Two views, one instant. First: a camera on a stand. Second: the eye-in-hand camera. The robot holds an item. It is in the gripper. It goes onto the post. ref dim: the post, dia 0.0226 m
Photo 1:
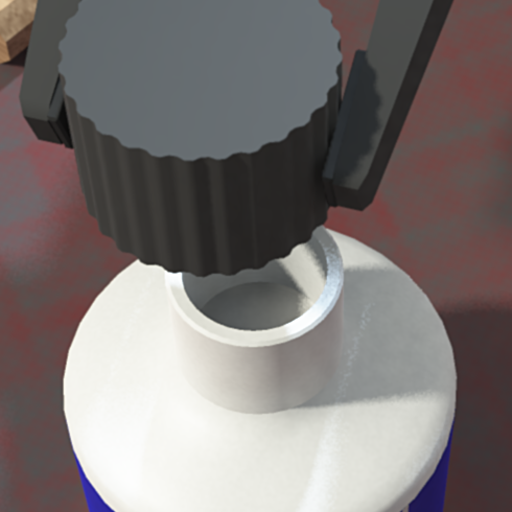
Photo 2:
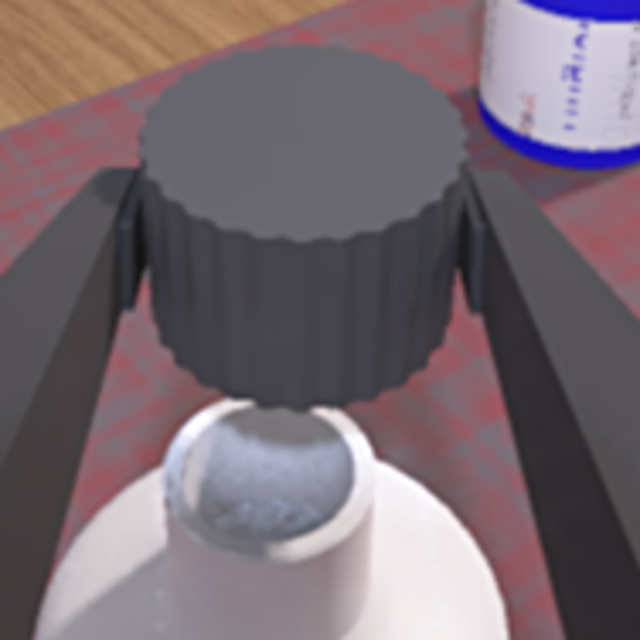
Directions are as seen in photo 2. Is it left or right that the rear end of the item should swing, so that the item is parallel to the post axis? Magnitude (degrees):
left, 0.3°

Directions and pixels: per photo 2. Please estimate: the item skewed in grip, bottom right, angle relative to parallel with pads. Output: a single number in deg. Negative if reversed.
0.0

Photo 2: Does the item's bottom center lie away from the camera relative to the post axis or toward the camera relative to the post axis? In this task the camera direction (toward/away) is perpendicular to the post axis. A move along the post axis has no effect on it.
away

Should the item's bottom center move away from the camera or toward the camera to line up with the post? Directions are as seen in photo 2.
toward

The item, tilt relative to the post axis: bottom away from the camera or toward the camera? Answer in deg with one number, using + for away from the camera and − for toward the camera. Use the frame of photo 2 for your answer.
1.3
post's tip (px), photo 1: (254, 269)
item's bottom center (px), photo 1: (211, 172)
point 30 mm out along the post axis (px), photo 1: (244, 117)
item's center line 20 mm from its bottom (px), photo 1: (201, 52)
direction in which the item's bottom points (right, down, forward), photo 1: [-0.06, 0.55, 0.84]
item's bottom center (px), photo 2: (301, 296)
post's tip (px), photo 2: (268, 469)
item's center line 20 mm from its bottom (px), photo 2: (303, 133)
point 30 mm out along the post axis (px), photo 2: (264, 250)
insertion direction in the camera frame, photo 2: [0.00, 0.86, 0.51]
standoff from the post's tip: 22 mm
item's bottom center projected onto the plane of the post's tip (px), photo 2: (302, 449)
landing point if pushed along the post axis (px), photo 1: (222, 280)

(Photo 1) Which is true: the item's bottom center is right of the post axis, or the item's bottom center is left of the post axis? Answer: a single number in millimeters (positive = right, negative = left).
-4

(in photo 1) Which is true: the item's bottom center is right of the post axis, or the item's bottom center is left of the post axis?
left
